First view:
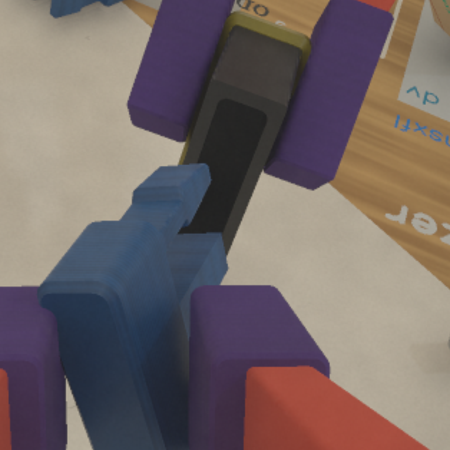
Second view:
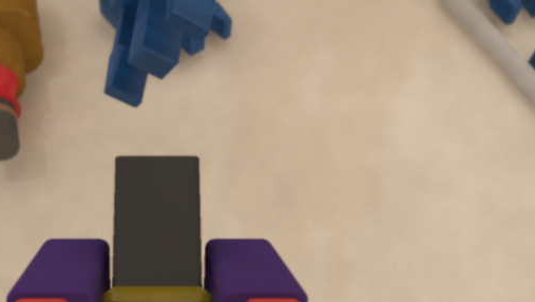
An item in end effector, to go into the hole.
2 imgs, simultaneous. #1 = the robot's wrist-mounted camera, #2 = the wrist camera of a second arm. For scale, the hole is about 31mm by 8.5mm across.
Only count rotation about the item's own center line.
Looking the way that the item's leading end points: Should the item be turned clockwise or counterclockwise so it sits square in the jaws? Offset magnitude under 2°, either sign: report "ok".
clockwise
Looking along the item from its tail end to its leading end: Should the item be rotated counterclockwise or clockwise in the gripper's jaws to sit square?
clockwise
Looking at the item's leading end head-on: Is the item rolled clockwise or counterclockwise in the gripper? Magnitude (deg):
15° clockwise
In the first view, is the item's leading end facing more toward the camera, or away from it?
away
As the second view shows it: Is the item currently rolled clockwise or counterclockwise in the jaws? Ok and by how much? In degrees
15° clockwise
